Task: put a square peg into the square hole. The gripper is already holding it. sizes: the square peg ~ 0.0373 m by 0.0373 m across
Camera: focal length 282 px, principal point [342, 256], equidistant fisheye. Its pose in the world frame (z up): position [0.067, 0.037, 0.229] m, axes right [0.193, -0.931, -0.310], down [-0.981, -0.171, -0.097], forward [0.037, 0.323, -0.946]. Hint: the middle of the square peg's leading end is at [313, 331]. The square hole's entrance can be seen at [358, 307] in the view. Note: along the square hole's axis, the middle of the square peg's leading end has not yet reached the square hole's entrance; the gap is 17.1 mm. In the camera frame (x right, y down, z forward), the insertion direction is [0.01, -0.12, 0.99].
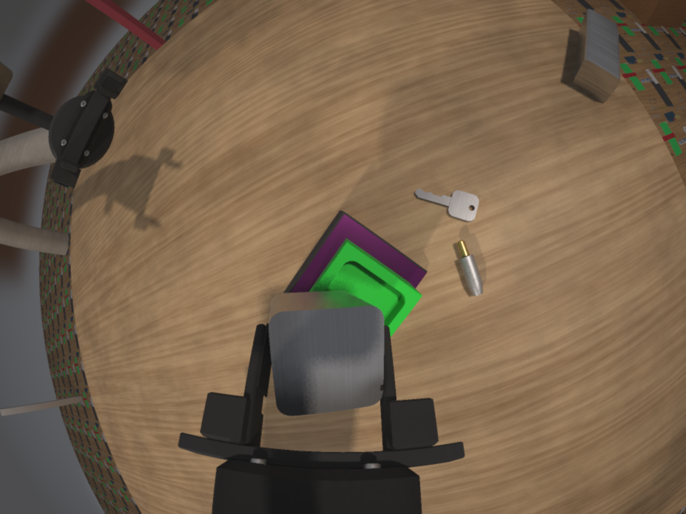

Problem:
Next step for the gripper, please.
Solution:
Tilt the square peg's tail end 13° to the left and 7° away from the viewer, pivoting on its leading end. Roll it 36° clockwise, as seen from its tail end. Shift the square peg 20.7 mm to the right and 8.0 mm toward the viewer. Then guide it straight in.
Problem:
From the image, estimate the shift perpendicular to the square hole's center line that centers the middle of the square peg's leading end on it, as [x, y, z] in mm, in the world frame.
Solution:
[10.2, -19.0, -5.1]
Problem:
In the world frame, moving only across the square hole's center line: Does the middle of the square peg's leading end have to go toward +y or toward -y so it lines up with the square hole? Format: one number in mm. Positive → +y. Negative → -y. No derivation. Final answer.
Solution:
-19.0
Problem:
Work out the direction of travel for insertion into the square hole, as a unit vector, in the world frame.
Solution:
[0.16, 0.34, -0.93]
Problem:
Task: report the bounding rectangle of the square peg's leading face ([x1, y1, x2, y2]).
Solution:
[269, 289, 353, 371]
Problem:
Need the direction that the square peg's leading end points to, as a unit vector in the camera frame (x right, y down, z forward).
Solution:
[-0.23, -0.01, 0.97]
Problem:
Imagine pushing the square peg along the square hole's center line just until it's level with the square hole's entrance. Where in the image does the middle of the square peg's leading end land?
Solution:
[316, 319]
